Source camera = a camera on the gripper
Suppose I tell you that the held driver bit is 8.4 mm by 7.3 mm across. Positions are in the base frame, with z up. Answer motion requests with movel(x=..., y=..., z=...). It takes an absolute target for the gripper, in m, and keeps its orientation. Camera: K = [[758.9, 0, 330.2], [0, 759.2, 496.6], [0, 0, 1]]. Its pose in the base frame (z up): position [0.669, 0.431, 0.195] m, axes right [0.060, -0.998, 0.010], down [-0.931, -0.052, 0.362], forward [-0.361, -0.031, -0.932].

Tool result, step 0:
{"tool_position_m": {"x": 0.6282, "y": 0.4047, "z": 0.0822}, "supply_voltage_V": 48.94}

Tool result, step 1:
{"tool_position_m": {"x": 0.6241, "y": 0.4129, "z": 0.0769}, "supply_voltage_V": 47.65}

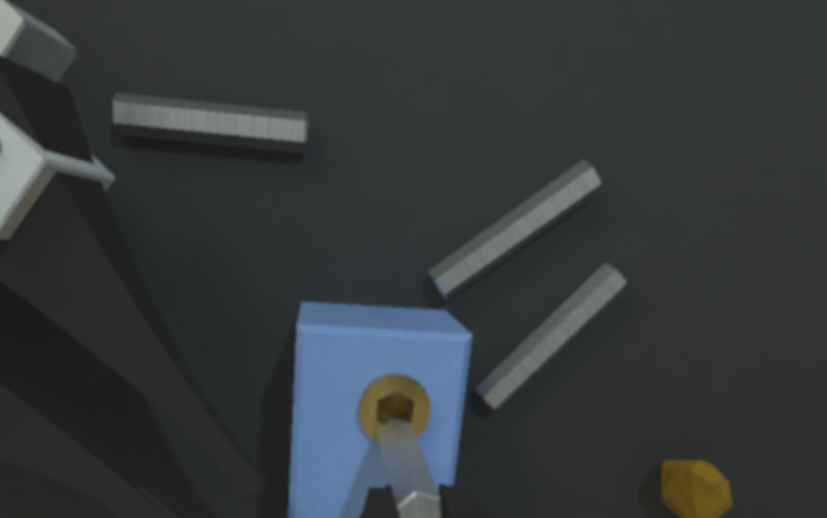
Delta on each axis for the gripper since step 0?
{"x": -0.0041, "y": 0.0082, "z": -0.0053}

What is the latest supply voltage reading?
47.65 V

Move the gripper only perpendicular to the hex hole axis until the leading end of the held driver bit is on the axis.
movel(x=0.6295, y=0.4135, z=0.0769)
